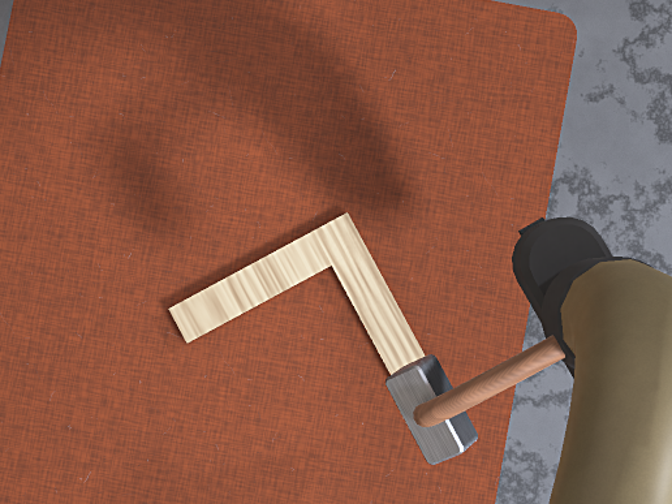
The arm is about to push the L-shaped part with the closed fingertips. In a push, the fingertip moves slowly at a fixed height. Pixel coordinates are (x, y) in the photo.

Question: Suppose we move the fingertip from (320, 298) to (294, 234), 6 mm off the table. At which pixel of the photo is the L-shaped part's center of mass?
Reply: (322, 301)

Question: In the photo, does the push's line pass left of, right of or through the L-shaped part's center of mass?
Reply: Through it

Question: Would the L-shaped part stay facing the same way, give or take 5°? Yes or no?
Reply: Yes
